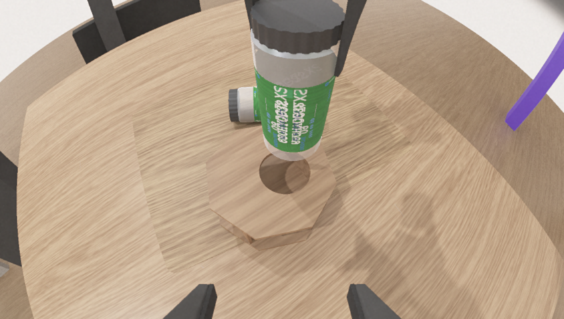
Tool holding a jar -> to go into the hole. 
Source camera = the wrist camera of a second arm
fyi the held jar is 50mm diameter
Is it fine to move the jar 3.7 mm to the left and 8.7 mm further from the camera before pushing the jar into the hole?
No. That move goes the wrong way. Swing the jar's top 6° further from the camera, pivoting on its lower end. Move the jar 3.7 mm to the left and 8.7 mm nearer to the camera. Then slide it straight in.
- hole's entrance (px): [284, 170]
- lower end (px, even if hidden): [292, 136]
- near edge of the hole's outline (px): [282, 194]
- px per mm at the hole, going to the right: 1.0
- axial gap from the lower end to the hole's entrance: 44.8 mm
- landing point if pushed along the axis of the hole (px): [289, 163]
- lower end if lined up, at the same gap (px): [287, 144]
